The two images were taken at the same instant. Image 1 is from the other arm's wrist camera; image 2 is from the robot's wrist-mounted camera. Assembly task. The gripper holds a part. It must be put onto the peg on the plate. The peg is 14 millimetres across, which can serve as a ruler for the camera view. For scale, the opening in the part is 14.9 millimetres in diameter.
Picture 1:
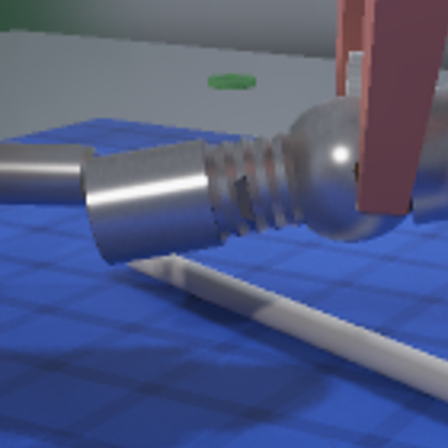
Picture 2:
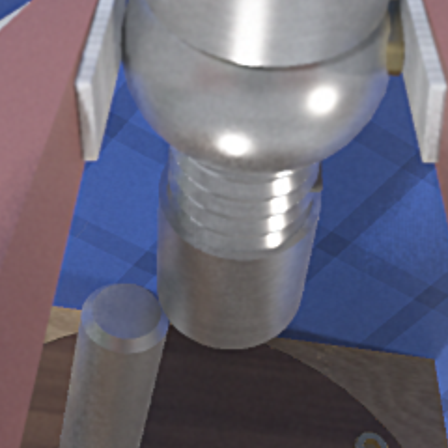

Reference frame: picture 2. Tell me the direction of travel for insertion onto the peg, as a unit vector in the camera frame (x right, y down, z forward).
[-0.21, 0.80, 0.56]
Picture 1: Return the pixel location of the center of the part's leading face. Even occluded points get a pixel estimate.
(100,211)
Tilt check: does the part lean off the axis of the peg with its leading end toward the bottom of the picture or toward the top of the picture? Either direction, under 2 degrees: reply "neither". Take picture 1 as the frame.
down
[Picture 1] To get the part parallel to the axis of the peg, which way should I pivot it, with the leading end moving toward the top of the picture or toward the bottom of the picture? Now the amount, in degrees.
up, 11 degrees
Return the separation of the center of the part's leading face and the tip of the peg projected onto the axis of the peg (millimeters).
5.1 mm
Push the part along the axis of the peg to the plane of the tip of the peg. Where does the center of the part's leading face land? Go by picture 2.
(223,304)
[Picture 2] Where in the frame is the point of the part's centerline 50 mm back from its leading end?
(254,70)
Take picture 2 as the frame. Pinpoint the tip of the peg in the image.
(126,310)
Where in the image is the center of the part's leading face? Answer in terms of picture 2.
(229,283)
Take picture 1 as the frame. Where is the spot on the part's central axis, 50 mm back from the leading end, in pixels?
(330,172)
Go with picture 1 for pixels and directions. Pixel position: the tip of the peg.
(96,176)
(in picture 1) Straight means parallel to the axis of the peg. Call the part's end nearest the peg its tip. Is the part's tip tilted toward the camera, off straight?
Yes.
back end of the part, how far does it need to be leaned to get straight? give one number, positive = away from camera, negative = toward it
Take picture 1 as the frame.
-4°
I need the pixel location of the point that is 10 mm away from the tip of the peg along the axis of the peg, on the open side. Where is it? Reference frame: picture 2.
(135,267)
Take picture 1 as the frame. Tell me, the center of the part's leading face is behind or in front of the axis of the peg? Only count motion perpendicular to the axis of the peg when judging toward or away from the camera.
in front
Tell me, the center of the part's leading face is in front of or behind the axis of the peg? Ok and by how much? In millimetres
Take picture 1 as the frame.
in front, 14.0 mm
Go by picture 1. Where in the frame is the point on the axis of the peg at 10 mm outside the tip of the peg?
(140,177)
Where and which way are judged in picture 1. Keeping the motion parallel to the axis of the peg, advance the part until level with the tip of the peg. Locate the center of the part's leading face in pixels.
(76,211)
